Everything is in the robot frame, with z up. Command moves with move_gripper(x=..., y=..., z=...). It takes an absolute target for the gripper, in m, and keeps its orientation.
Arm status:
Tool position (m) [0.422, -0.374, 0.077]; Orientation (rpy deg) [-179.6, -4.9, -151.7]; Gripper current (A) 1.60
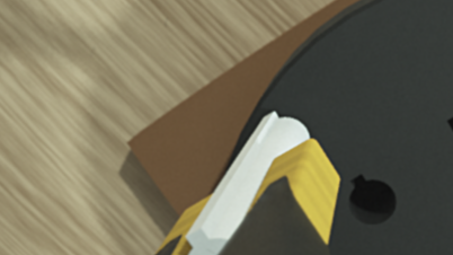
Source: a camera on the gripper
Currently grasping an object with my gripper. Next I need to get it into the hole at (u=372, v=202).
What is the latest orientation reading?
[-179.6, -4.9, -151.7]
